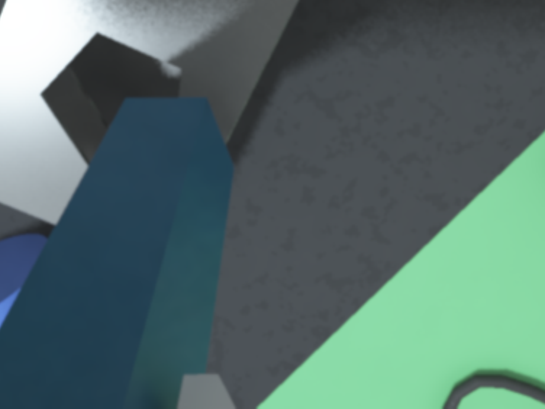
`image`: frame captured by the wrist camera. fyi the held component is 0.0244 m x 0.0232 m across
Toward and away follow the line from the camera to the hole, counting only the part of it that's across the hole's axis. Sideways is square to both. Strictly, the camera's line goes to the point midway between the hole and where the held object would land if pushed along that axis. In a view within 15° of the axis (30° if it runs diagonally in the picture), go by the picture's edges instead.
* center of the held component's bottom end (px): [169, 149]
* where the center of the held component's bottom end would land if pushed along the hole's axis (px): [175, 130]
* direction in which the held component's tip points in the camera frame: [0.00, -0.30, 0.95]
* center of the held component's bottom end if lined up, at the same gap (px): [106, 121]
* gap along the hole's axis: 9.0 mm
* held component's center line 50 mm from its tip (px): [115, 308]
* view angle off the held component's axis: 25 degrees
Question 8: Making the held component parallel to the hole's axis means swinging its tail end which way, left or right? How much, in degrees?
right, 1 degree
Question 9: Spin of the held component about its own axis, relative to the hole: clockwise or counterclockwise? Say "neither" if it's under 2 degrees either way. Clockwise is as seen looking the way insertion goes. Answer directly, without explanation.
counterclockwise
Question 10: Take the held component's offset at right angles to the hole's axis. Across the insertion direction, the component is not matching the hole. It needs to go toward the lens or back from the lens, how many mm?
Toward the lens, 0.7 mm.
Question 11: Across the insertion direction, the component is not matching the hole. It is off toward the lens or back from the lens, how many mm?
Back from the lens, 0.7 mm.
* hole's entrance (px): [115, 103]
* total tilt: 1 degree
